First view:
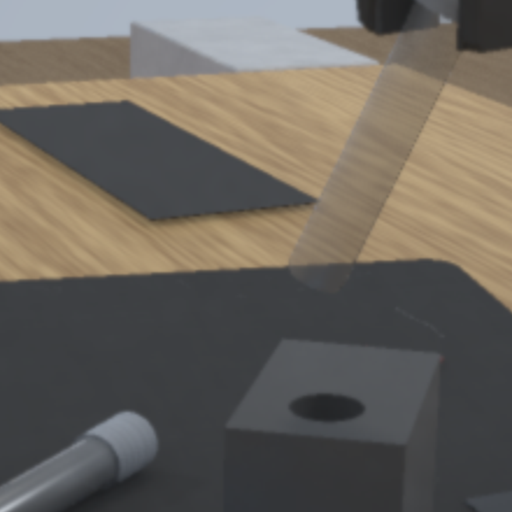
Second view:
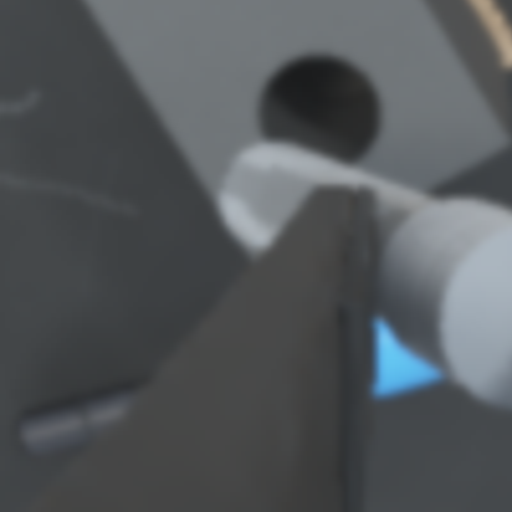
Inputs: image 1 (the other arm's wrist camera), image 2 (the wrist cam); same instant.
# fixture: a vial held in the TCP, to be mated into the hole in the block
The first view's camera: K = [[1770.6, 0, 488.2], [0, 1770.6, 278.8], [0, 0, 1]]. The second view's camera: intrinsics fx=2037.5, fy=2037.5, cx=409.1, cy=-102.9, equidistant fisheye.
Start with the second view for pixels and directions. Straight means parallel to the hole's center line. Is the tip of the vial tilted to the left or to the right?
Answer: The tip is tilted to the left.

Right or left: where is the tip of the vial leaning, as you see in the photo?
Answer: left

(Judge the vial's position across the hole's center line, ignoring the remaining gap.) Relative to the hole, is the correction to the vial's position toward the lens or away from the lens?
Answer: Toward the lens

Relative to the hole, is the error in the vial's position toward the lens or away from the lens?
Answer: Away from the lens

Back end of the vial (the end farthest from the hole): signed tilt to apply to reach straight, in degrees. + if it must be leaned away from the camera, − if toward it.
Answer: 17°
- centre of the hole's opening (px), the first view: [327, 407]
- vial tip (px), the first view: [313, 277]
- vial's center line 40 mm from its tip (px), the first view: [421, 61]
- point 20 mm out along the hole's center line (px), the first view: [331, 292]
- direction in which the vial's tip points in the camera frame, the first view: [-0.45, 0.84, 0.32]
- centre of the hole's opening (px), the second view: [319, 114]
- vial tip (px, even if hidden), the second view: [270, 194]
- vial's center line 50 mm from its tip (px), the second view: [463, 286]
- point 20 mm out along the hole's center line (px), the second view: [304, 178]
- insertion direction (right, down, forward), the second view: [0.03, -0.19, 0.98]
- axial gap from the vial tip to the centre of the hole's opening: 22 mm
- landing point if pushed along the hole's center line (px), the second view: [289, 122]
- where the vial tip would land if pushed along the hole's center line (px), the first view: [309, 404]
